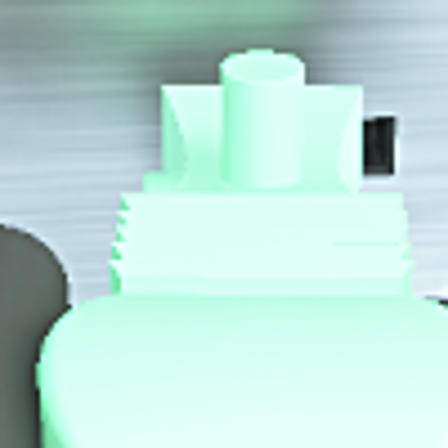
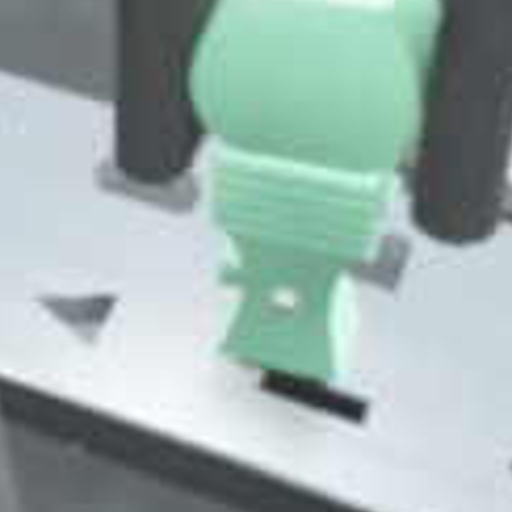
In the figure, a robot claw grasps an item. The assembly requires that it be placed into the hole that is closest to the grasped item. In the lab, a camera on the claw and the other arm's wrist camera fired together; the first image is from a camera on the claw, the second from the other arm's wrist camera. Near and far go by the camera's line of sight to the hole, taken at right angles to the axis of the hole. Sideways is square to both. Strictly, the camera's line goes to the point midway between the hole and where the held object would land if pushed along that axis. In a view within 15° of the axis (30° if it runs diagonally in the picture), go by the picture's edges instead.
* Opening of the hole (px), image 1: (314, 150)
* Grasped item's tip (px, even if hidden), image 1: (262, 132)
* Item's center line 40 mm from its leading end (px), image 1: (261, 393)
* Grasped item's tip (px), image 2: (285, 365)
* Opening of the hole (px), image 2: (314, 395)
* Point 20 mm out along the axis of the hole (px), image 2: (352, 281)
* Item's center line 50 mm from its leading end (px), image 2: (318, 44)
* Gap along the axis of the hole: 1.2 mm
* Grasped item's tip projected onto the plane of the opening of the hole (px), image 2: (283, 372)
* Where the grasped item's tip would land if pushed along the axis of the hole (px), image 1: (260, 127)
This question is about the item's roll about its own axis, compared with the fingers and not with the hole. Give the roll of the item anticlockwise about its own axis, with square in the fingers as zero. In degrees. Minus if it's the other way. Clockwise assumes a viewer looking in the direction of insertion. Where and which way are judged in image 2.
0
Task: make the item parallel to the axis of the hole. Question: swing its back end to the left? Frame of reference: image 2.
No
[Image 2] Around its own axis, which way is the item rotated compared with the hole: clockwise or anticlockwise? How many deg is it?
0°
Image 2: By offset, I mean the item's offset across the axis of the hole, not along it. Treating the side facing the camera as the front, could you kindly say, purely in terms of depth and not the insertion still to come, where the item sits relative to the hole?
Behind it
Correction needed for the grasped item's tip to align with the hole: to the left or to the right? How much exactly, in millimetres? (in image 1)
Right, 3.4 mm
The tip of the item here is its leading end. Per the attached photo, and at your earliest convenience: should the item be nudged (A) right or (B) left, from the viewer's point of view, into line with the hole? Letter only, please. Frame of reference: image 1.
A
